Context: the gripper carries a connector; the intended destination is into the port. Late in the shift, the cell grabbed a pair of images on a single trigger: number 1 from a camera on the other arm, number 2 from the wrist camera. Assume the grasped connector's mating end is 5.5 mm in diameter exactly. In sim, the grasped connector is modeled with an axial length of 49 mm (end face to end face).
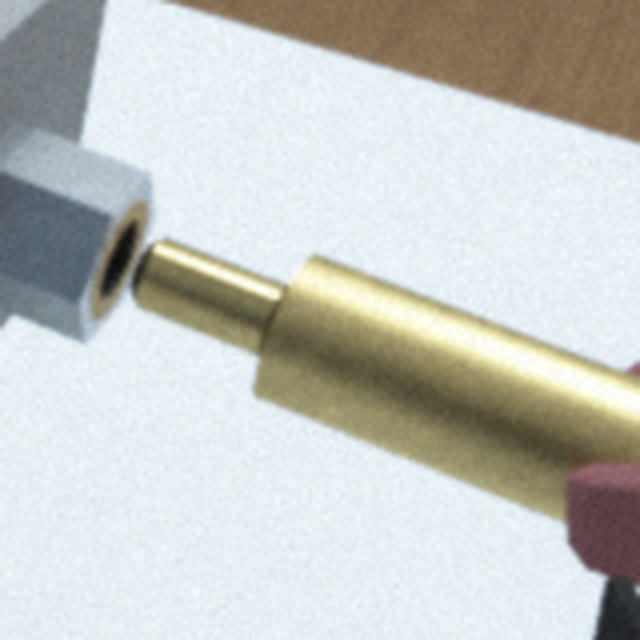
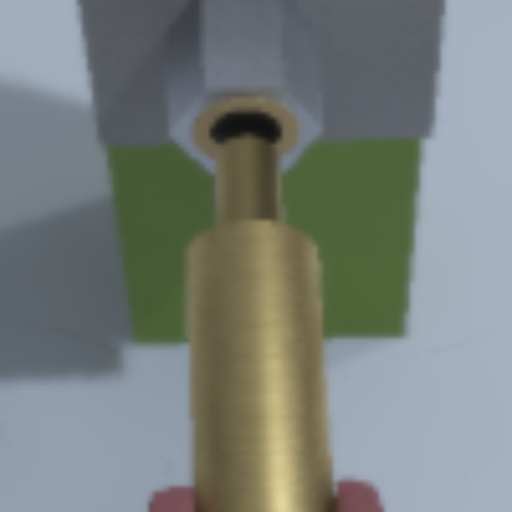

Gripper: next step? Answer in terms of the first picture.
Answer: It's lined up and straight, so push it straight in.
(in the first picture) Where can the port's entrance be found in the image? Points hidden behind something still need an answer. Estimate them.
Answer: (118, 260)
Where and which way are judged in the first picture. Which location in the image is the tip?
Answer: (141, 269)
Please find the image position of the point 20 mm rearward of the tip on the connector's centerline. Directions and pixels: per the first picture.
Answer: (407, 374)
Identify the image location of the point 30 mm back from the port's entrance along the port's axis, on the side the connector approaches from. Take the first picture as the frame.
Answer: (521, 421)
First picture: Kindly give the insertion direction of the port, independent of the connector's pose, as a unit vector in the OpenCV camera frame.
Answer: [-0.87, -0.40, 0.29]
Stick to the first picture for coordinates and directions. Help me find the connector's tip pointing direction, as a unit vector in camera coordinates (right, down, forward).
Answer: [-0.87, -0.40, 0.28]
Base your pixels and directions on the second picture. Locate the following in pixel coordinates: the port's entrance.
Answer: (246, 131)
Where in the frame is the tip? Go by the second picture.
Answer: (246, 149)
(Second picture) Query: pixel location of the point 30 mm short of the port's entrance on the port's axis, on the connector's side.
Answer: (259, 443)
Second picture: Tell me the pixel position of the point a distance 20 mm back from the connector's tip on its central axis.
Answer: (256, 353)
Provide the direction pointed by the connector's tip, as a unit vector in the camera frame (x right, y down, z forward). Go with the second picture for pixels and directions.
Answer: [-0.07, -0.90, 0.42]
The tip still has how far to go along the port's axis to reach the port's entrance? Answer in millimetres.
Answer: 2 mm
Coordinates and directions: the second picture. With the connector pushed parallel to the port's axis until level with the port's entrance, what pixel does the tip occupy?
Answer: (246, 131)
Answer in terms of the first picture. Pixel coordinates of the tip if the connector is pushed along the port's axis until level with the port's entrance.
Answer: (118, 259)
